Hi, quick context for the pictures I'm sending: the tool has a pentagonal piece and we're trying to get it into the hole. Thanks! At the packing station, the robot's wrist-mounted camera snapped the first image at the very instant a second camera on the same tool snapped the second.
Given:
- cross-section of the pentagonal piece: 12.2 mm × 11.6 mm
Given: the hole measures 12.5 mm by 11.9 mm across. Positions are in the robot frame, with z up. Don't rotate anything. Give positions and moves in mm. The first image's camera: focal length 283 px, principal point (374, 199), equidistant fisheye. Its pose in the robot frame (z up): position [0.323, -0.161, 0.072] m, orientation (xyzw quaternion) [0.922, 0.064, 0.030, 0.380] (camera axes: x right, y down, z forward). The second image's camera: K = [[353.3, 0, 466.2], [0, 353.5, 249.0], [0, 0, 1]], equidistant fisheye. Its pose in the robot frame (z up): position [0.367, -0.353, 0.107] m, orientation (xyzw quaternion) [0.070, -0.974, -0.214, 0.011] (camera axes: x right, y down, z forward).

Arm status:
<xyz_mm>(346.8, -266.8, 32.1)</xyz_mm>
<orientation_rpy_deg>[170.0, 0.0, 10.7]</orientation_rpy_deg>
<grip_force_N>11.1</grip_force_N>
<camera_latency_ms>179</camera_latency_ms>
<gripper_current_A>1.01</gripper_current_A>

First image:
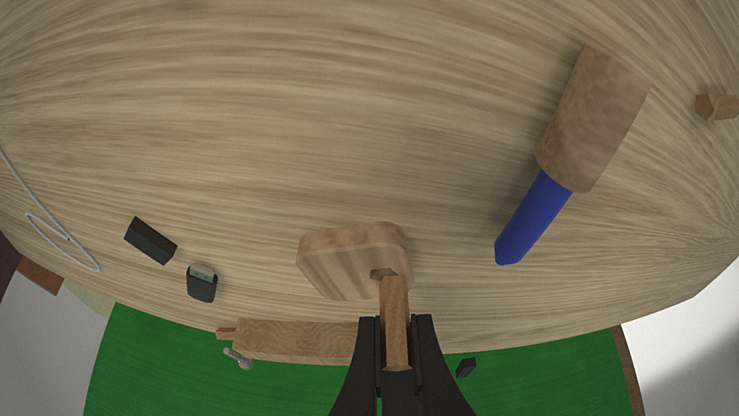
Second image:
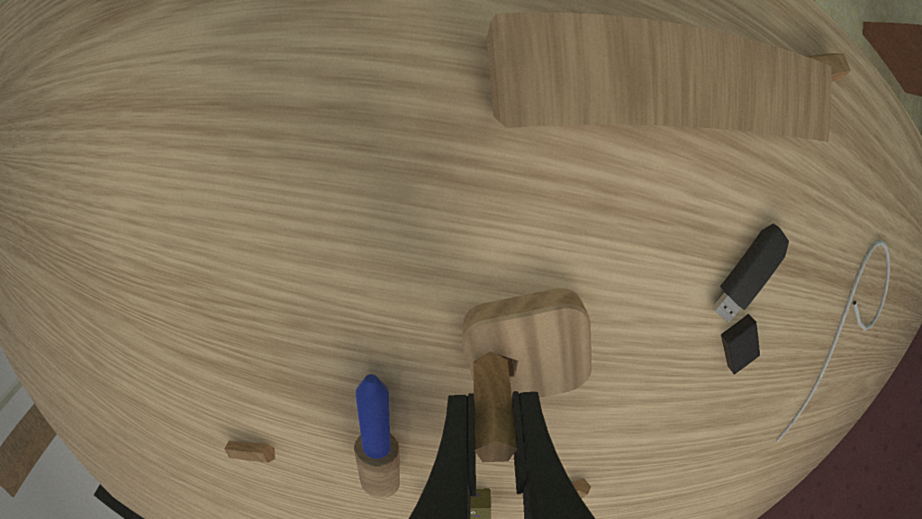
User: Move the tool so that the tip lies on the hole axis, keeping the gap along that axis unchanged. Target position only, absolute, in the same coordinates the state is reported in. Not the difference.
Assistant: (342.0, -264.3, 32.1)
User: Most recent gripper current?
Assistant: 1.01 A
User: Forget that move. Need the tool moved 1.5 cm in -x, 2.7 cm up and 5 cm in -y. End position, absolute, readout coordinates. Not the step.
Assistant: (331.8, -316.8, 59.1)
